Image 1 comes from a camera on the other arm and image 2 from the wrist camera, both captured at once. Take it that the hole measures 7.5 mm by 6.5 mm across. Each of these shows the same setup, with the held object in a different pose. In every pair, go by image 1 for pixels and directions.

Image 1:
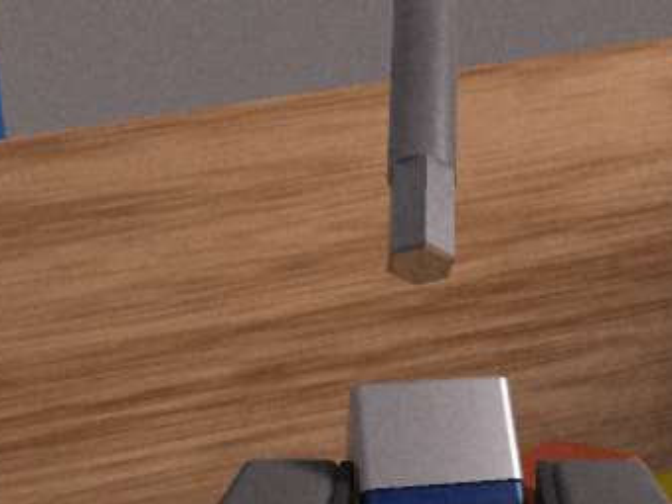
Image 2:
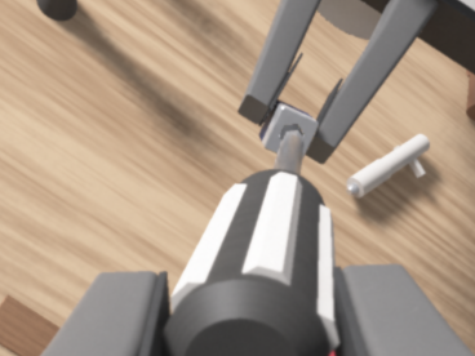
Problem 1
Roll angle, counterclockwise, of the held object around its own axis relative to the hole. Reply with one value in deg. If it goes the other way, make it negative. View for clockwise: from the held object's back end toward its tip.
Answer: 2.9
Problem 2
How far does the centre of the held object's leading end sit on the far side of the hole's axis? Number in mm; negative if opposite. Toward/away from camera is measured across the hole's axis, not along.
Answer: 0

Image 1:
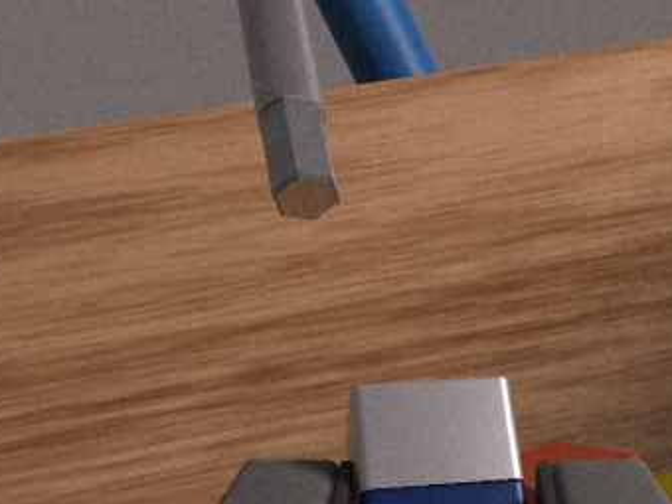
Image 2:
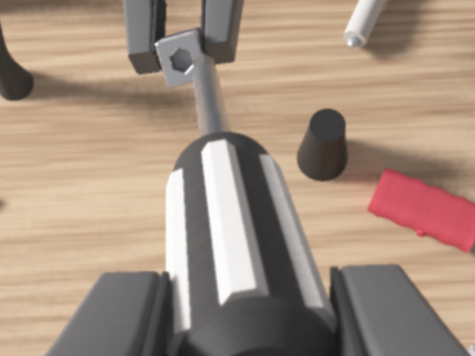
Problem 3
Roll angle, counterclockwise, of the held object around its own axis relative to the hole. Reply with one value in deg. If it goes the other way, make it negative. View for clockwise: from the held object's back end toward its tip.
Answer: -12.8
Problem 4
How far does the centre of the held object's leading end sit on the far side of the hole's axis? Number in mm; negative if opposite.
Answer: 0

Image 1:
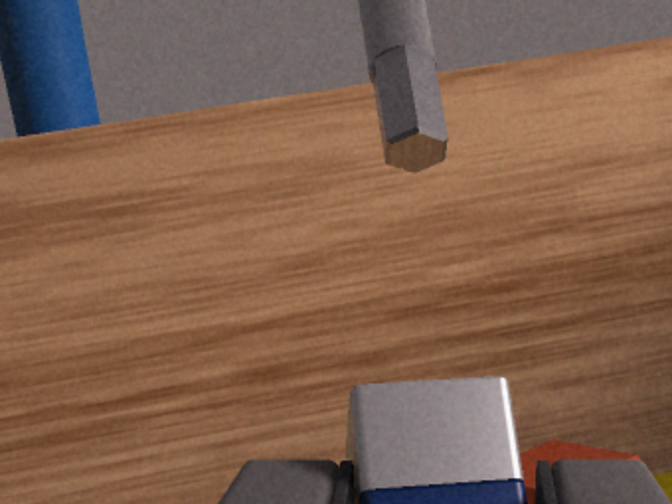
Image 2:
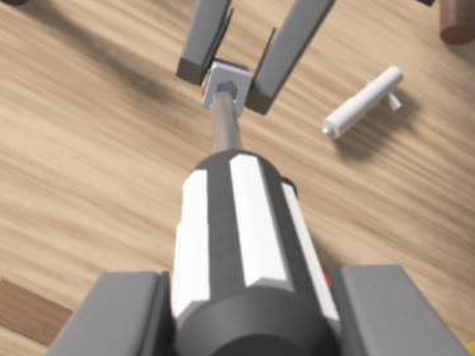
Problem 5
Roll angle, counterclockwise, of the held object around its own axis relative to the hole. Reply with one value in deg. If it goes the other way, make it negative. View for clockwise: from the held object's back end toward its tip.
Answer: -1.3
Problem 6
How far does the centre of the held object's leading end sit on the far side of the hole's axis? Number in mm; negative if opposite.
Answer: 0

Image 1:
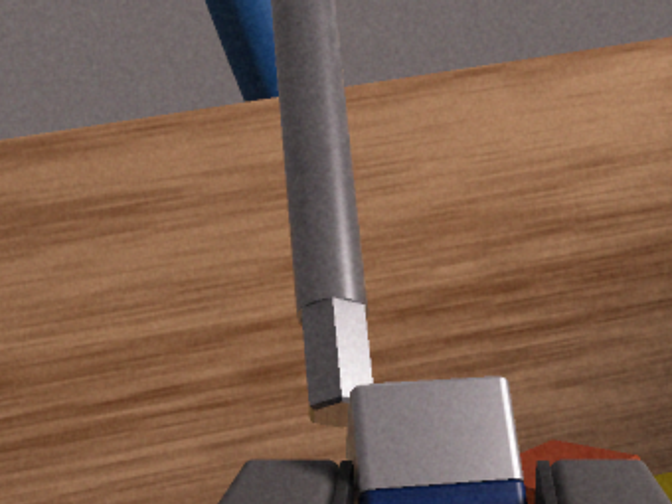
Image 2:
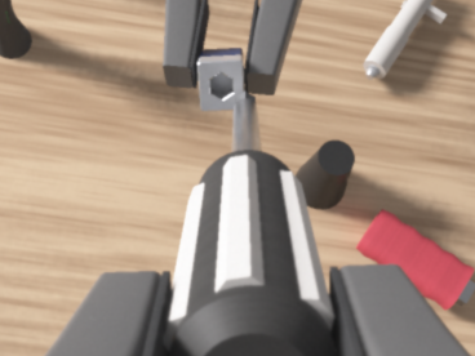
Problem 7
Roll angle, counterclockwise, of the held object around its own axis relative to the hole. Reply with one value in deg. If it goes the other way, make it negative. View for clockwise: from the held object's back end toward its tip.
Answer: -1.1
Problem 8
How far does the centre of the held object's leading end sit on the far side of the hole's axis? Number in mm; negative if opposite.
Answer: 4

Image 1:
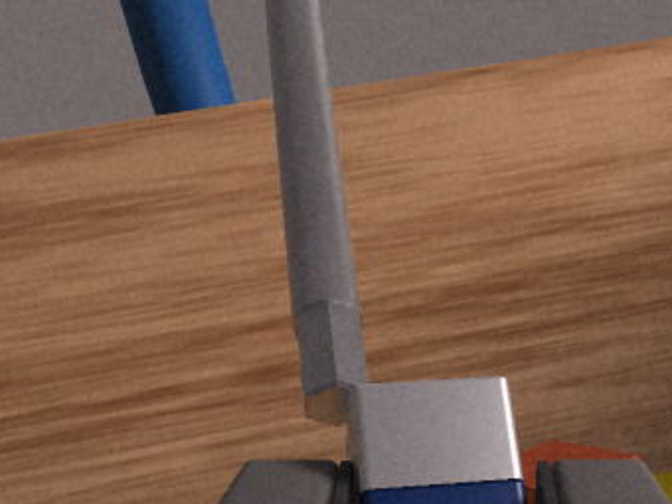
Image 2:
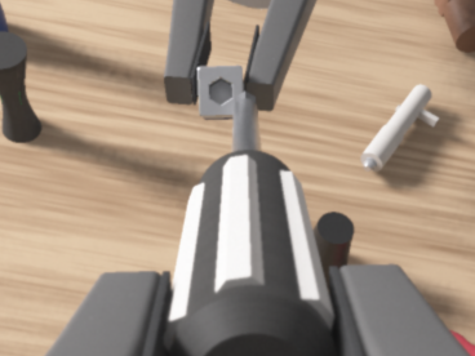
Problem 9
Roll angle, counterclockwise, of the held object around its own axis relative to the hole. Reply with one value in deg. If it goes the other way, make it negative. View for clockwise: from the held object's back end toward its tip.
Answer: 0.0
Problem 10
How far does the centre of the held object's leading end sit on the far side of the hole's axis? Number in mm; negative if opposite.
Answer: 3

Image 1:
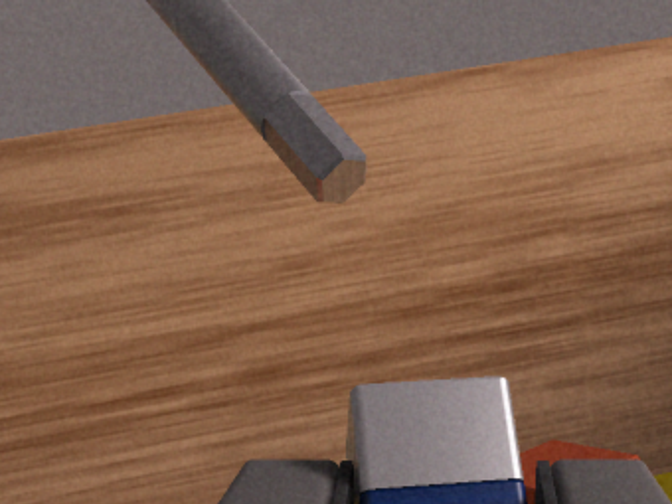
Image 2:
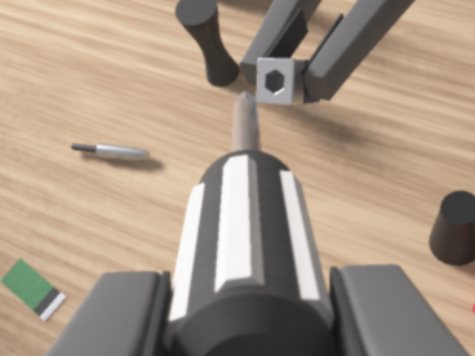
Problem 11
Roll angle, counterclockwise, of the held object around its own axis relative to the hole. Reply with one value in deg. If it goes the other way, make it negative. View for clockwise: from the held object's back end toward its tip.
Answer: 1.6
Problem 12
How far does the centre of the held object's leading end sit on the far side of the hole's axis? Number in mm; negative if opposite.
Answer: 5
